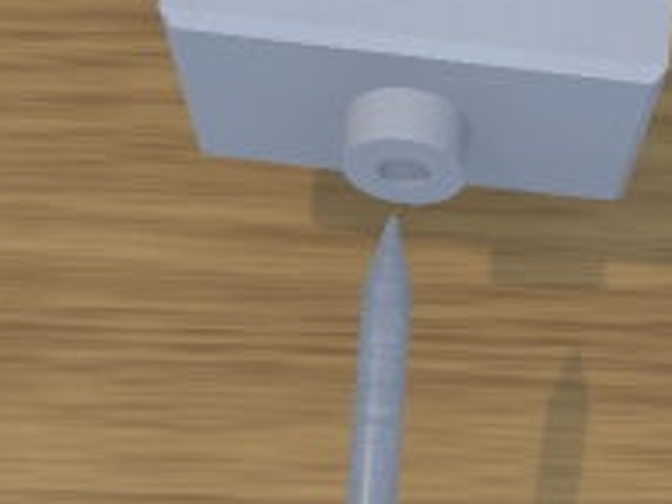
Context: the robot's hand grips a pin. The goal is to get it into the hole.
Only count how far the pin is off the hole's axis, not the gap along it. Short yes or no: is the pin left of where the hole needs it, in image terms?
Yes
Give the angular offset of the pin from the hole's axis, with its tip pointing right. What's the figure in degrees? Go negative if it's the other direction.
-1
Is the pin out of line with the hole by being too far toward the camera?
Yes
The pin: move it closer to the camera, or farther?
Farther
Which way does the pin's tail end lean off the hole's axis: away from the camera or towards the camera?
Away
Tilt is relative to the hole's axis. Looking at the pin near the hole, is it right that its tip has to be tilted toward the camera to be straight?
No
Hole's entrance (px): (403, 173)
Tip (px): (392, 216)
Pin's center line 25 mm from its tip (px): (375, 459)
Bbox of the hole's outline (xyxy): [377, 158, 430, 186]
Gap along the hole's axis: 9.4 mm
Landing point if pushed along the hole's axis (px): (401, 130)
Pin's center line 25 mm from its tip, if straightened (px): (369, 452)
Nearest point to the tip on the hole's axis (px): (395, 254)
